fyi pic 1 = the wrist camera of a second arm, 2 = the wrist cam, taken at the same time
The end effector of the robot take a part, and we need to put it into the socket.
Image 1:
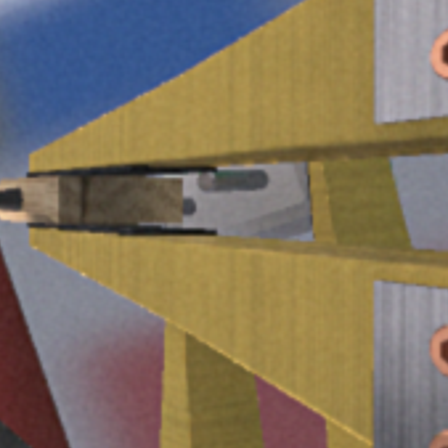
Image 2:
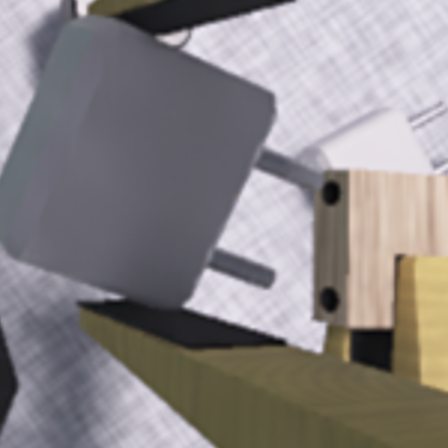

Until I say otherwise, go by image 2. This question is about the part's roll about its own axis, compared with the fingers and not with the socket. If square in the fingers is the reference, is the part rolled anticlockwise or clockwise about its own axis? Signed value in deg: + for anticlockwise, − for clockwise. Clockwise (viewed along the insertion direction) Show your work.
Across its tip, its midline runs from [264, 289] to [322, 171]
Square in the fingers, that would run from [274, 293] to [312, 169]
So it's rolled about 14° clockwise
=> -14
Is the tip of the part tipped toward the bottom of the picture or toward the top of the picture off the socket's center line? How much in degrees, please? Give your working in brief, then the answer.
Tip at [293, 231]
50 mm back along its center line: [46, 132]
If it were straight, that would be at [38, 220]
The difference has a component of 89.5 px toward the top of the picture
At about 6.38 px/mm, that's 89.5 / 6.38 = 14.0 mm
Its tail end leans asin(14.0 / 50) = 16° that way, so its tip points toward the bottom of the picture
=> down, 16 degrees
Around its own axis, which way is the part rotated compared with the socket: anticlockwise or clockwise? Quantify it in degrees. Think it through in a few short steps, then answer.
Across its tip, its midline runs from [264, 289] to [322, 171]
Matched to the socket, that would run from [277, 294] to [309, 169]
So it's rolled about 18° clockwise
=> clockwise, 18 degrees
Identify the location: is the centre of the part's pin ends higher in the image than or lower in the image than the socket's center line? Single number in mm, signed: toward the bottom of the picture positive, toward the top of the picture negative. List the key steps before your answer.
Tip at [293, 231], socket at [330, 246]
Gap along the axis ≈ 7.6 mm
Pushed straight in, it lands at [327, 232]
Its miss has a component of 13.5 px toward the top of the picture
Scale that way ≈ 5.6 px/mm
Offset = 13.5 / 5.6 = 2.4 mm
=> -2.4
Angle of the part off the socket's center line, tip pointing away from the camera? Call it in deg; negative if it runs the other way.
-3
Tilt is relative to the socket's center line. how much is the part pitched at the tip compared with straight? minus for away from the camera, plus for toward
+3°
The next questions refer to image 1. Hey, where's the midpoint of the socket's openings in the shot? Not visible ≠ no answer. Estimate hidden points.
[142, 200]
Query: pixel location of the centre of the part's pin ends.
[168, 196]
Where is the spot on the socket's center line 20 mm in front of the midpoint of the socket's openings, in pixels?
[227, 201]
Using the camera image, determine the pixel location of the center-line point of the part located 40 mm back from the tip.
[284, 190]
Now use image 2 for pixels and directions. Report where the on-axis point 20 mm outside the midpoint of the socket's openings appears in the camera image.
[239, 243]
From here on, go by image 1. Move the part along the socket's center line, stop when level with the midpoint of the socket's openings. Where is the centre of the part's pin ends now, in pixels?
[135, 196]
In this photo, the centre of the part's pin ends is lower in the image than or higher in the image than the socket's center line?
higher
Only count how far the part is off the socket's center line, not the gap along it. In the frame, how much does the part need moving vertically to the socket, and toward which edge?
0.8 mm, toward the bottom edge
